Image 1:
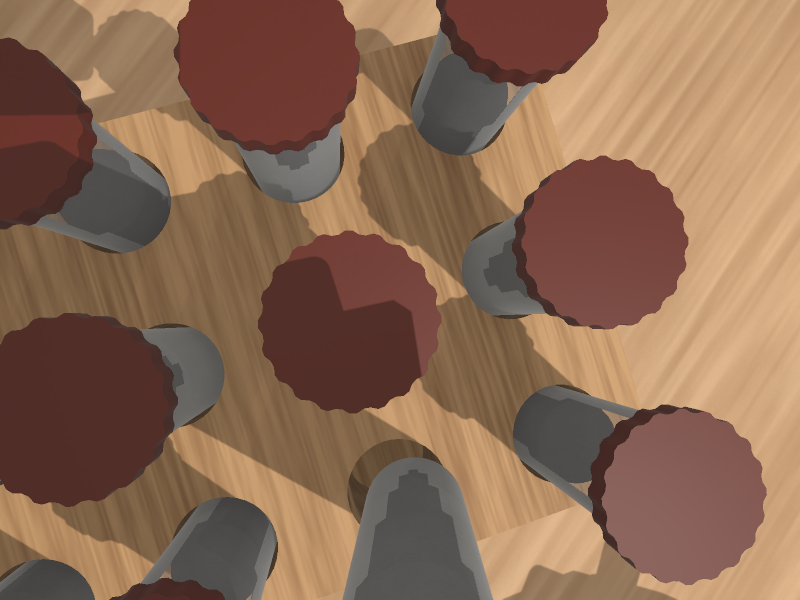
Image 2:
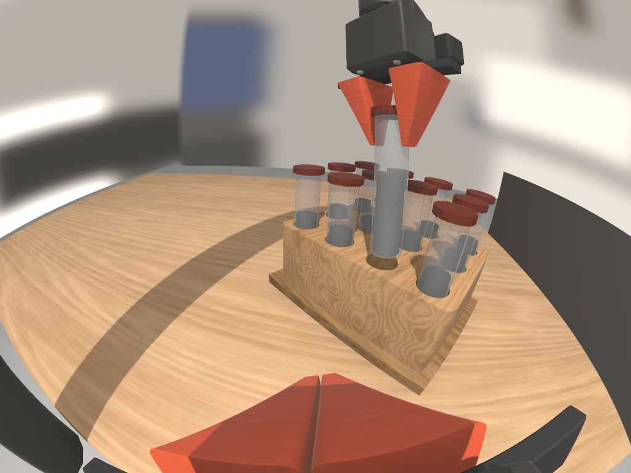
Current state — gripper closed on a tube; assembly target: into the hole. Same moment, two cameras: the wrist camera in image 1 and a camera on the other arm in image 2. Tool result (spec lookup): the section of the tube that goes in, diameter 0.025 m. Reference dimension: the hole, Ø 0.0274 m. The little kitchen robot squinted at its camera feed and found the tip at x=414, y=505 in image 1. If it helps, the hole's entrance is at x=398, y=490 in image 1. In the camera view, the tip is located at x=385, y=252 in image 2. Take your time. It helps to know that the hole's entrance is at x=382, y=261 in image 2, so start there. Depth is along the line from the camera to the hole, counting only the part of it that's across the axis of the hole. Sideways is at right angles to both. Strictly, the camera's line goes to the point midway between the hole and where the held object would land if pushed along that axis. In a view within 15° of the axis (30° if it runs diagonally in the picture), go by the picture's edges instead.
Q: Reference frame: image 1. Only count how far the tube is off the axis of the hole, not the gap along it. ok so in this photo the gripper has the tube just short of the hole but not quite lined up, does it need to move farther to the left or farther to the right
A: farther to the left
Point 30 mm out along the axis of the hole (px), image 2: x=388, y=227
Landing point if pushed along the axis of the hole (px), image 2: x=383, y=263
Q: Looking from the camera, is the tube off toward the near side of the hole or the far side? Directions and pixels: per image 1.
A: Far side
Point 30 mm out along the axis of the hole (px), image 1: x=411, y=527
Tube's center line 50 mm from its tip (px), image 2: x=390, y=189
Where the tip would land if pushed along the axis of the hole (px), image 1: x=410, y=494
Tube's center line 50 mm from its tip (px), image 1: x=417, y=598
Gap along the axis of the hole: 10 mm
